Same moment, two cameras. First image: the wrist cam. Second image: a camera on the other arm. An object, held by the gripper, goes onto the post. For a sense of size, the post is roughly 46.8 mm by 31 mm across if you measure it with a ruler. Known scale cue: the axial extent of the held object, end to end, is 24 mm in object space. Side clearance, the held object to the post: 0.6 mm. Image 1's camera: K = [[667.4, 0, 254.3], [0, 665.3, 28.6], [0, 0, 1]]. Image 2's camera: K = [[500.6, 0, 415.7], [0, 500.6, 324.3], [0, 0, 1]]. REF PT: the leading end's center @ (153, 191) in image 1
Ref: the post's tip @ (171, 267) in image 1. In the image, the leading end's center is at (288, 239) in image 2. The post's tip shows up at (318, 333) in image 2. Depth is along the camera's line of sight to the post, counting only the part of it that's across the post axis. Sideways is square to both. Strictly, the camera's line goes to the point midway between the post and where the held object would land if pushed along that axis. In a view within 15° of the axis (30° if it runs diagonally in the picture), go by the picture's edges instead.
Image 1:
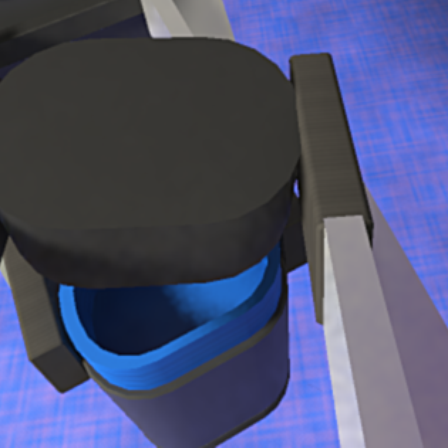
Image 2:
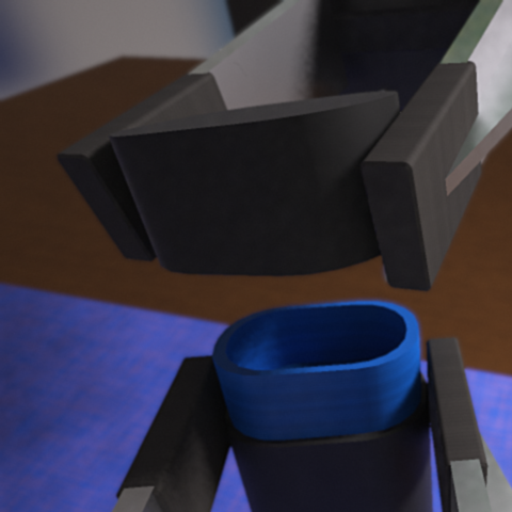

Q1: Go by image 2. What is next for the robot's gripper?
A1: Swing the object's back end 4° right and 3° to the near side, pivoting on its leading end. Twist it 23° counterclockwise, as seen from its back end. Shift the object 2.9 mm right and 4.3 mm to the far side. Then guide it straight on.
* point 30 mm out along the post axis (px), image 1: (147, 204)
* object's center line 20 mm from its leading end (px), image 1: (144, 134)
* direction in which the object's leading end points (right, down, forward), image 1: [-0.05, 0.65, 0.76]
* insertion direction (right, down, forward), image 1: [0.04, 0.64, 0.76]
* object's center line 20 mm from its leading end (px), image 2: (260, 134)
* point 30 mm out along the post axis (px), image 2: (297, 206)
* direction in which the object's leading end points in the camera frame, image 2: [0.13, 0.87, 0.47]
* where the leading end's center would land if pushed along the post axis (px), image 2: (306, 345)
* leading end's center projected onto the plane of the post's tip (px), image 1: (171, 243)

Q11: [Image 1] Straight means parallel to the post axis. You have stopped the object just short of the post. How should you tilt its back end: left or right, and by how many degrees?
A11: Left, 5°

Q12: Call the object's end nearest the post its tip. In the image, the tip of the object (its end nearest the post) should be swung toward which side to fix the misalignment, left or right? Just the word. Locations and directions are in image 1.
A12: right
